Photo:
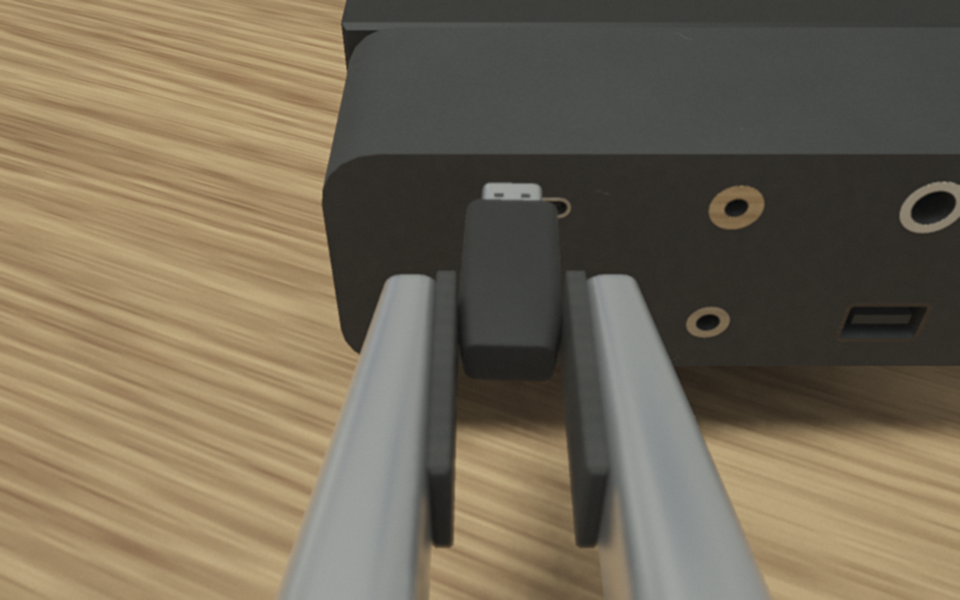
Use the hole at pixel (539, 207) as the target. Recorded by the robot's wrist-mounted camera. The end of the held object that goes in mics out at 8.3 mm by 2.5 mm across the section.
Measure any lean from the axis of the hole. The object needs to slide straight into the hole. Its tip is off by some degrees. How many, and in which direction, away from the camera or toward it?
5 degrees, away from the camera.

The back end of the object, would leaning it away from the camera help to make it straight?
Yes

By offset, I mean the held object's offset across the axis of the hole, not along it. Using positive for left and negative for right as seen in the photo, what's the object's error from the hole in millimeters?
+3.9 mm

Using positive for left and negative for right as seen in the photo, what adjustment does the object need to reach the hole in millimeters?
-3.9 mm

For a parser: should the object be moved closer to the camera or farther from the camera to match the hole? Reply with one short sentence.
It should be moved farther from the camera.

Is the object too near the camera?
Yes

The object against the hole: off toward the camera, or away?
toward the camera

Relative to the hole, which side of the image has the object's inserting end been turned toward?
Right

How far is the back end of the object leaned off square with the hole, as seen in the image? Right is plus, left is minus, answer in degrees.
-2°

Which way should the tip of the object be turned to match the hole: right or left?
Left
